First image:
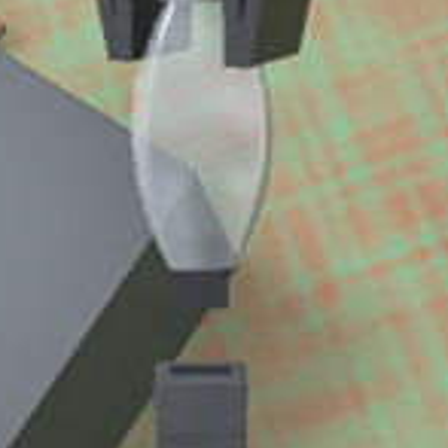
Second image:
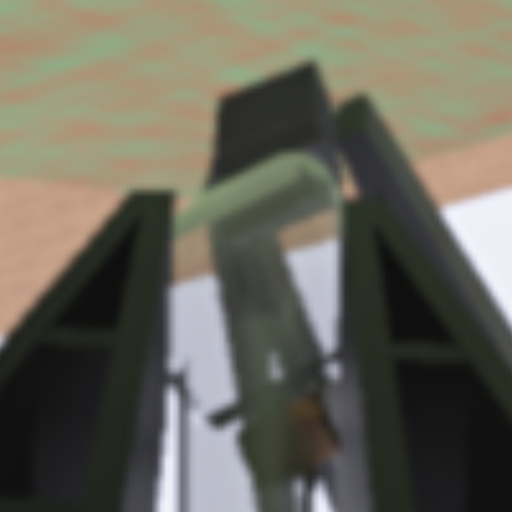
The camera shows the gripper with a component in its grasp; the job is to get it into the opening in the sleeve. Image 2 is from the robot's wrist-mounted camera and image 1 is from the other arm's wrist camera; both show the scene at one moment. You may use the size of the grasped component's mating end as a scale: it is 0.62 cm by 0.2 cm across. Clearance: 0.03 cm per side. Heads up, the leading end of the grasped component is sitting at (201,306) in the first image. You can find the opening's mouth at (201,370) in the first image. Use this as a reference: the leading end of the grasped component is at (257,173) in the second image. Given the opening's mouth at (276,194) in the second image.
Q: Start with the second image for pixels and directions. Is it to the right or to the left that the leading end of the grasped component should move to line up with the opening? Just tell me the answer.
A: right

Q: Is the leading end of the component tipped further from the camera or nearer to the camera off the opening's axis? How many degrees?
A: 0°

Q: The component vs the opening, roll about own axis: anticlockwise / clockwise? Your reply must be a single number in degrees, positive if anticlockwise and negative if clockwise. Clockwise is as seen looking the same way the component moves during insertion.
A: 5

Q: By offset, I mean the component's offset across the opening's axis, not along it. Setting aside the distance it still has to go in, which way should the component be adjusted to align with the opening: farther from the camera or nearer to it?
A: Farther

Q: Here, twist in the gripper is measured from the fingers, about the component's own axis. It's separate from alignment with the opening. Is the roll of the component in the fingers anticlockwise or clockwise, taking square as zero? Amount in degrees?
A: anticlockwise, 29°
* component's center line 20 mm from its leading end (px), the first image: (201,136)
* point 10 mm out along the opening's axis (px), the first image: (201,284)
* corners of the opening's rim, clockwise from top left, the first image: (171,366), (231,366), (231,375), (170,375)
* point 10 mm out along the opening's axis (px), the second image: (276,241)
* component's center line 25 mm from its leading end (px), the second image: (253,305)
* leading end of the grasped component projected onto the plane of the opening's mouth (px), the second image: (258,147)
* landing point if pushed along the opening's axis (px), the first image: (201,356)

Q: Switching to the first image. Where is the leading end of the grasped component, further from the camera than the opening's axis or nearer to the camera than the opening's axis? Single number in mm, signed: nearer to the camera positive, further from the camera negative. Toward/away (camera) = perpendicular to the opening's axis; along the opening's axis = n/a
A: -4
